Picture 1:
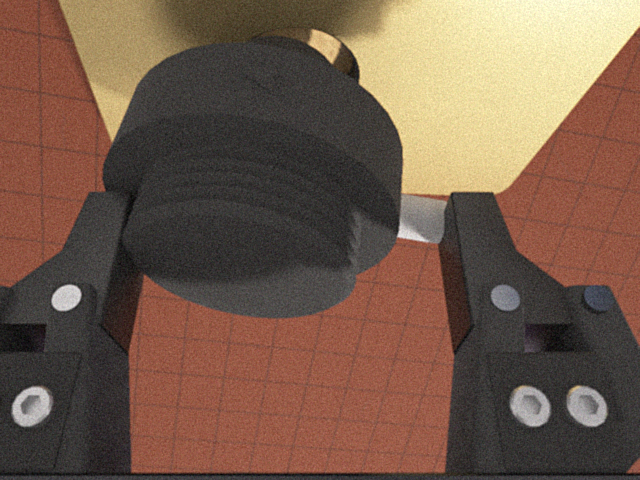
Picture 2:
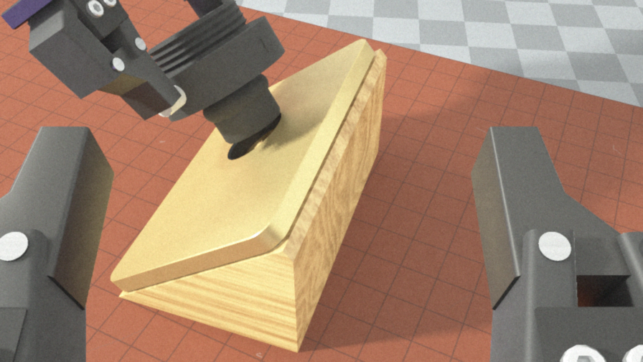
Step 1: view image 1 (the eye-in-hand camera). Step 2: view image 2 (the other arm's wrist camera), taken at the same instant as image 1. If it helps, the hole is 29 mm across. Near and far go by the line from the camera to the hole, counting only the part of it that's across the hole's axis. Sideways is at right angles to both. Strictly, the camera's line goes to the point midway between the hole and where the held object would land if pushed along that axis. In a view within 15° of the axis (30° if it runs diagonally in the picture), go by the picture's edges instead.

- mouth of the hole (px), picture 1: (295, 79)
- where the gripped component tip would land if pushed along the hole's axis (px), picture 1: (283, 76)
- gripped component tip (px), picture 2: (254, 126)
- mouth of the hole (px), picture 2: (254, 135)
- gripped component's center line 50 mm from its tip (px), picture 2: (190, 26)
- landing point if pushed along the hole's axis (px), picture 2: (257, 130)

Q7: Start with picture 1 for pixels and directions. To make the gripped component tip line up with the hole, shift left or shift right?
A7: right

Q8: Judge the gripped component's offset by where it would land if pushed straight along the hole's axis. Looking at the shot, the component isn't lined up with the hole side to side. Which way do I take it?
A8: Right
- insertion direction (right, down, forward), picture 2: [0.59, 0.69, 0.41]

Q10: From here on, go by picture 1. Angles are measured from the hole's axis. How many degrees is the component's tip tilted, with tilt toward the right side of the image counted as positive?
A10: 9°

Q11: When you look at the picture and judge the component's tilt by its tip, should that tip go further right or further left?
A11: The tip should go further left.
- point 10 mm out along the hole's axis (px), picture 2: (239, 118)
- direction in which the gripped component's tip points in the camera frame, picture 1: [0.13, -0.85, 0.51]
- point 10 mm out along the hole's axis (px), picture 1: (295, 112)
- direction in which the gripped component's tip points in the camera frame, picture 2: [0.49, 0.81, 0.33]

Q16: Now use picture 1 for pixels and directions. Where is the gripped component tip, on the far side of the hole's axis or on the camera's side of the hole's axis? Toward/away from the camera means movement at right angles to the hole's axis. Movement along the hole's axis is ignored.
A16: camera's side
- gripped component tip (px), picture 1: (283, 84)
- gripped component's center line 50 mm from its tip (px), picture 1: (240, 271)

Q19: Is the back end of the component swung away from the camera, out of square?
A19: No
